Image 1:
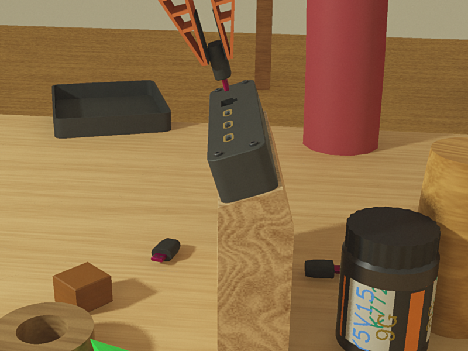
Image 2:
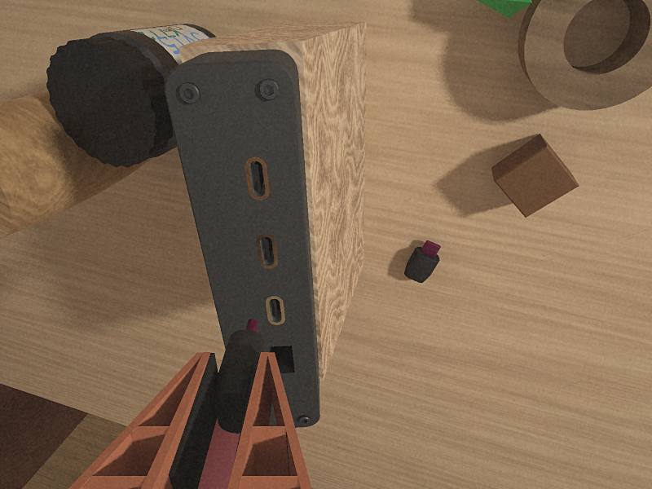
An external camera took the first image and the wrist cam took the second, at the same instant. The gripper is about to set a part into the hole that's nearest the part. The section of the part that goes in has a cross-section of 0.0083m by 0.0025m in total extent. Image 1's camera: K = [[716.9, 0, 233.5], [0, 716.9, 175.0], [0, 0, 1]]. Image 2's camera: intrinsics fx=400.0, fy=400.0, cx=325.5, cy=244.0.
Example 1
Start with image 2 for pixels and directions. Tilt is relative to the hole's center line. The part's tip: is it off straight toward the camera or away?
Away, by 1.8°.
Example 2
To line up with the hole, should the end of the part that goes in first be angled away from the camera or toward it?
toward
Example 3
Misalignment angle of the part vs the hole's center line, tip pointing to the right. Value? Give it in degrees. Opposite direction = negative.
2.2
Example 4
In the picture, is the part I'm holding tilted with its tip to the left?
No
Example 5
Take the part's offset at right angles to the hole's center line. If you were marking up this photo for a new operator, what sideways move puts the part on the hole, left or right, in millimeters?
Right, 5 mm
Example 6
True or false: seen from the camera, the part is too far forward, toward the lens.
True
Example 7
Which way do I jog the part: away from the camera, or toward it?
away
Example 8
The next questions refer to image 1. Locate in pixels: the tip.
[227, 88]
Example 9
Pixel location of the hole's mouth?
[227, 112]
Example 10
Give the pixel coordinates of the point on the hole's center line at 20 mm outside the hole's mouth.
[216, 77]
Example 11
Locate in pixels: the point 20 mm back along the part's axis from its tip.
[216, 51]
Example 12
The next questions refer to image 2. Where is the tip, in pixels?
[253, 331]
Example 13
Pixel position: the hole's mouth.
[275, 310]
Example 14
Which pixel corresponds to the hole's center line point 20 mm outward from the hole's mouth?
[269, 365]
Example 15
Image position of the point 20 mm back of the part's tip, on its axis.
[238, 396]
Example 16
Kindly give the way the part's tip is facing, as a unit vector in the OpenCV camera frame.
[0.00, -0.49, 0.87]
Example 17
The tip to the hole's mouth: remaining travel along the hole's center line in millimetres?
14 mm
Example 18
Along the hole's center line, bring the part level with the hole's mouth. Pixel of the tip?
[259, 296]
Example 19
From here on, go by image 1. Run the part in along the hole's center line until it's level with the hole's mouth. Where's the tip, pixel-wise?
[234, 113]
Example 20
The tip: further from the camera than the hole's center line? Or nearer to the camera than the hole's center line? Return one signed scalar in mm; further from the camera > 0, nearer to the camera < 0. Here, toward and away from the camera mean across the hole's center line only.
-6
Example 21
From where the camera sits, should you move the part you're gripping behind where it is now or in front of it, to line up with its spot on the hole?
Behind
